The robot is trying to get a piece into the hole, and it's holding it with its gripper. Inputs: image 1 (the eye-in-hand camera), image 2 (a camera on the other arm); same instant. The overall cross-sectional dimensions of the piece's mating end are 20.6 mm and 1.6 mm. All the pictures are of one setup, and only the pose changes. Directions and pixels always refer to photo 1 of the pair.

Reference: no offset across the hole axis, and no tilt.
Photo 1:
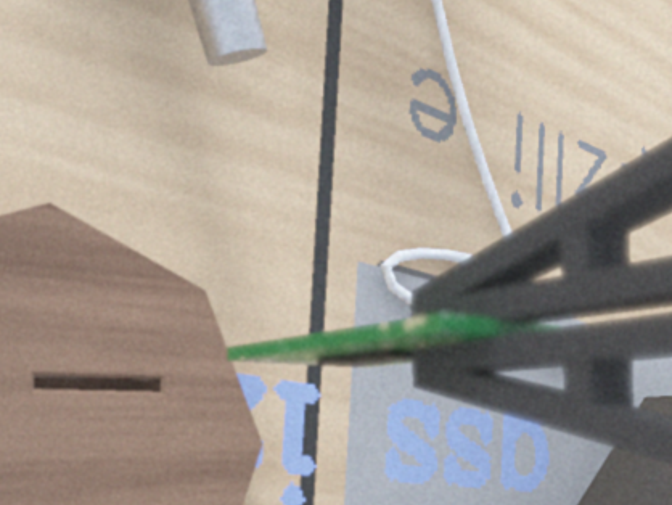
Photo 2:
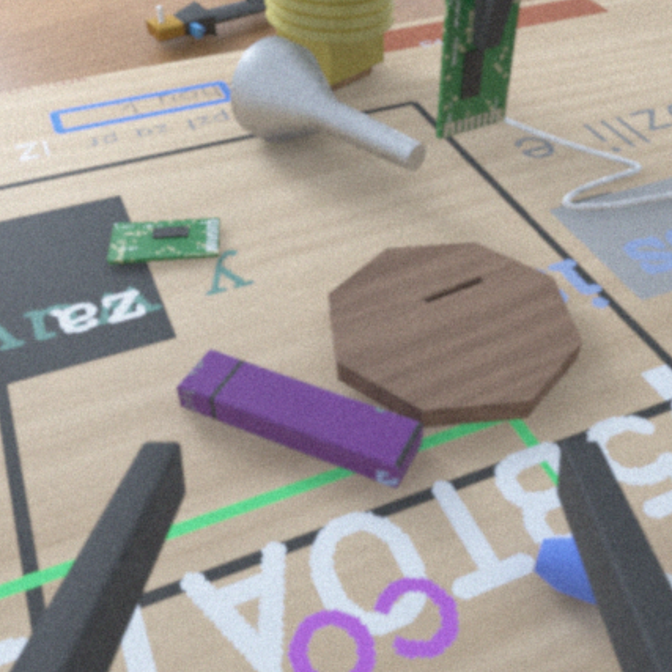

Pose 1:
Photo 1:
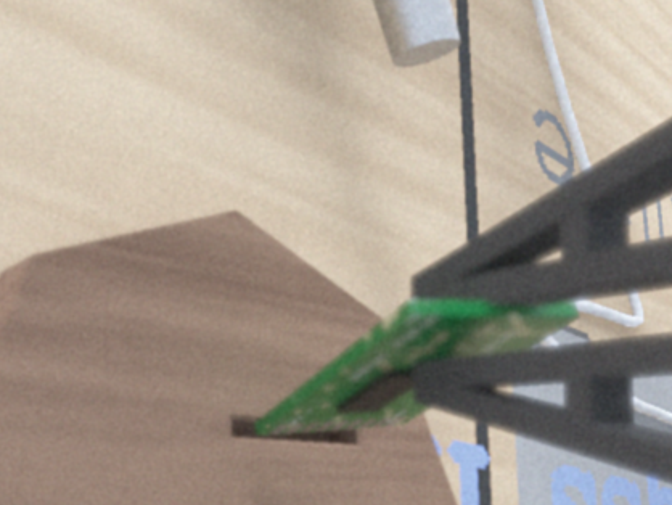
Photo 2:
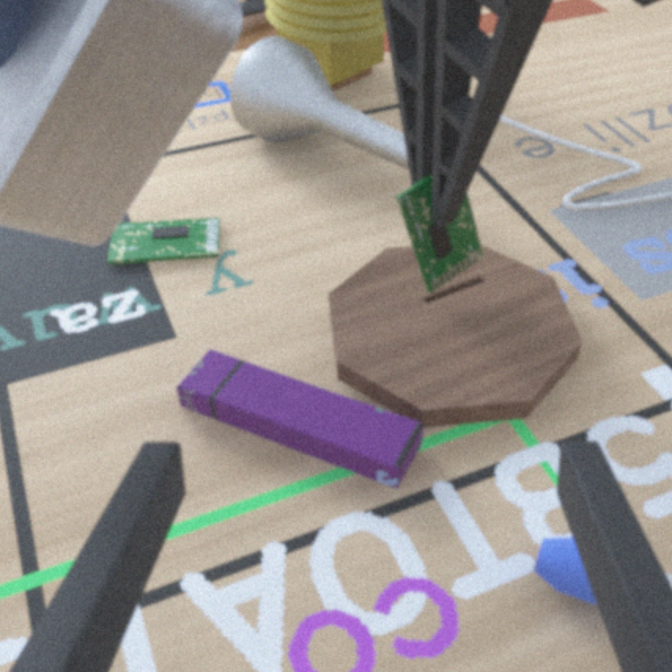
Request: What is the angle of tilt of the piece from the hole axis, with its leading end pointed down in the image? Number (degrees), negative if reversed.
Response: 11
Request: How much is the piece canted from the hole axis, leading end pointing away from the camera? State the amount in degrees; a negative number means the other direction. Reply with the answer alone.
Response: 14
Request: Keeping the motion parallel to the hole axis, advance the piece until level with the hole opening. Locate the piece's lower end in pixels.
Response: [301, 432]

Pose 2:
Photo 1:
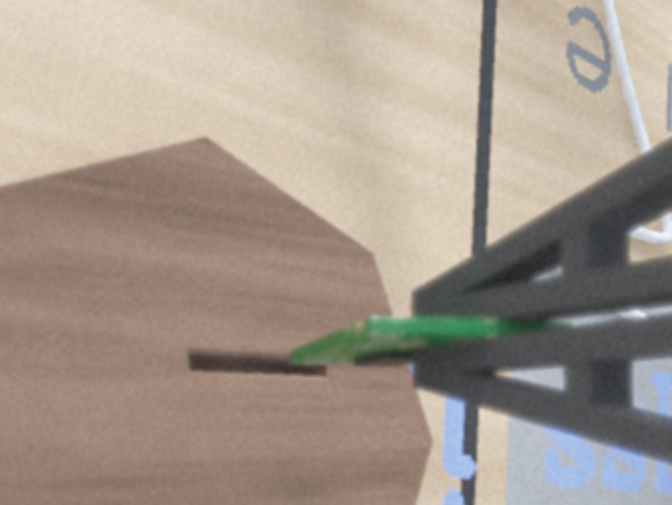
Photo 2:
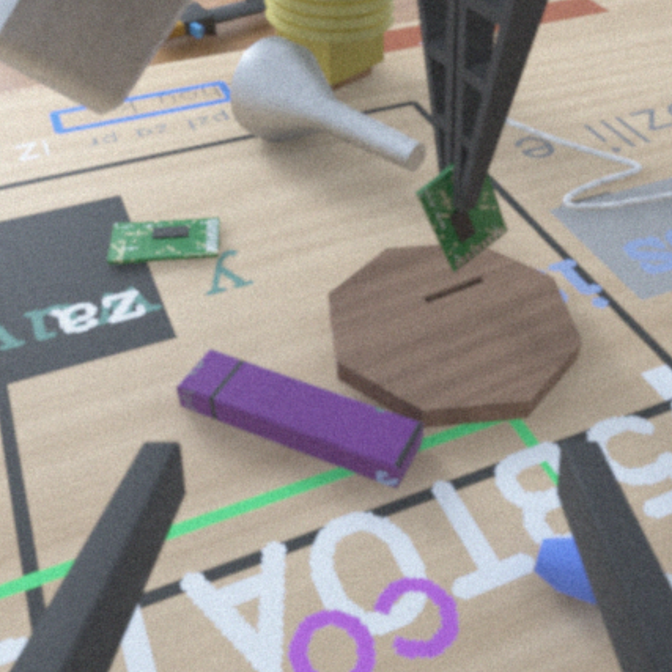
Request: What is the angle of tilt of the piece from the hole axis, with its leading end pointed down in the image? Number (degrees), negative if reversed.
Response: 3
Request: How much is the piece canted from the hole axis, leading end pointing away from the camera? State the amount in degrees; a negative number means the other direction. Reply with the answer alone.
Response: 25
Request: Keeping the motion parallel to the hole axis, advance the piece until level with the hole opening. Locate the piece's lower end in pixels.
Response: [316, 364]
